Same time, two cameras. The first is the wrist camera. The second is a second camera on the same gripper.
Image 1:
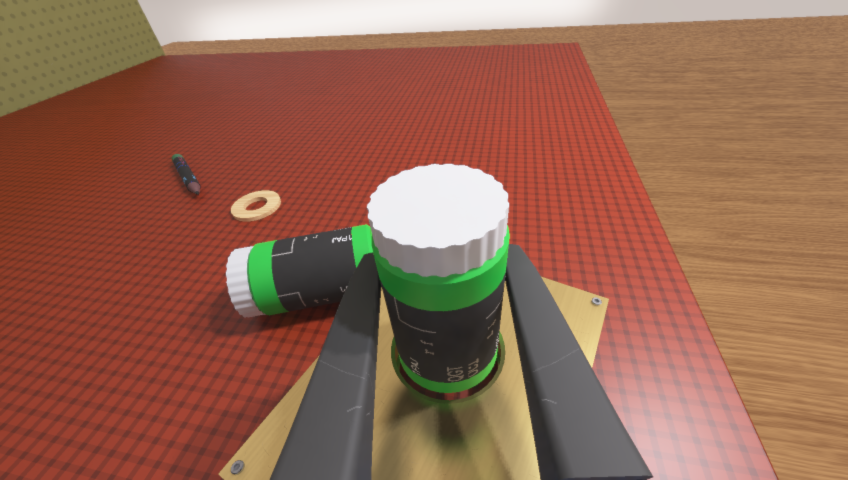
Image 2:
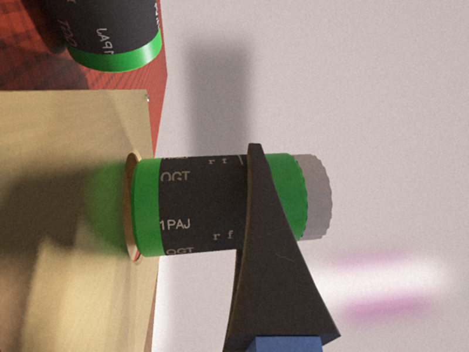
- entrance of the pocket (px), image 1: x=447, y=346
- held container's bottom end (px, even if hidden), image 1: x=447, y=346
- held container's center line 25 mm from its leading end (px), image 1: x=445, y=316
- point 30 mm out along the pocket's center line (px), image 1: x=445, y=309
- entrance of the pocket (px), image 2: x=138, y=205
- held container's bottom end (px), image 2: x=141, y=207
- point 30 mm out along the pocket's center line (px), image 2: x=198, y=201
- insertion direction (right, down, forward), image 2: [-0.99, 0.05, -0.15]
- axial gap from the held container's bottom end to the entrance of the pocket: 2 mm
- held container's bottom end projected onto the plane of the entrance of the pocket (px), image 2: x=137, y=207
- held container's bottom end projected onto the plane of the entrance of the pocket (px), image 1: x=447, y=348
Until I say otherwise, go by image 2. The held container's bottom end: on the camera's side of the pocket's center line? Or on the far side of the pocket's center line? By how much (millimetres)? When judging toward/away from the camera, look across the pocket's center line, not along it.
1 mm to the camera's side
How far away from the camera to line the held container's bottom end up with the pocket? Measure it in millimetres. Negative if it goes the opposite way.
1
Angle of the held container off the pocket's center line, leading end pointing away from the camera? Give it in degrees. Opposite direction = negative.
1
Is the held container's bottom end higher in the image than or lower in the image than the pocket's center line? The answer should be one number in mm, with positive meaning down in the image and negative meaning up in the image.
1
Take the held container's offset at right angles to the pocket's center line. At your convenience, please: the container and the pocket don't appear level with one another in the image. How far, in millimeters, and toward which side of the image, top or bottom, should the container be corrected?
Toward the top, 1 mm
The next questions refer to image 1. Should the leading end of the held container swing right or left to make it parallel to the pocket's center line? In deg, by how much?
0 degrees
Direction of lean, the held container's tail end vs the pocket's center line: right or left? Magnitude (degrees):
0 degrees
